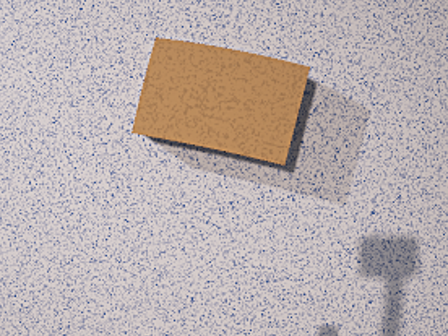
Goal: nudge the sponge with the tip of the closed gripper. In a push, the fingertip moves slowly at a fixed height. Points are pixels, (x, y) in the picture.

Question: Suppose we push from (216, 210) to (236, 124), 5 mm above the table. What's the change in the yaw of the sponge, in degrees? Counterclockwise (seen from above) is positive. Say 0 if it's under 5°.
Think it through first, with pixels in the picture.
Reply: In the picture, it goes mostly up.
The center of mass is at (221, 100).
The push's line passes right of the center of mass.
Pushing up, right of the center of mass, turns it counterclockwise.
Answer: 17
